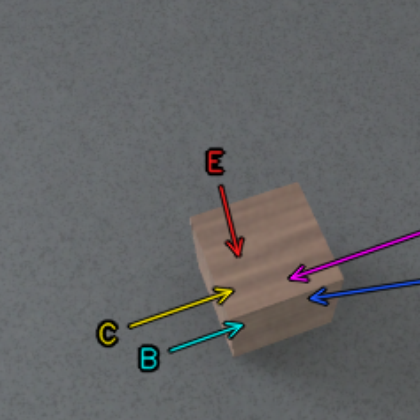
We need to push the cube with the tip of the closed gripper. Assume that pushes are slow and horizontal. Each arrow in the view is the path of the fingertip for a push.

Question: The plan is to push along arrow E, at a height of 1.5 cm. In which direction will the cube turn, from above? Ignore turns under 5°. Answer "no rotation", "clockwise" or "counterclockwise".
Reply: counterclockwise
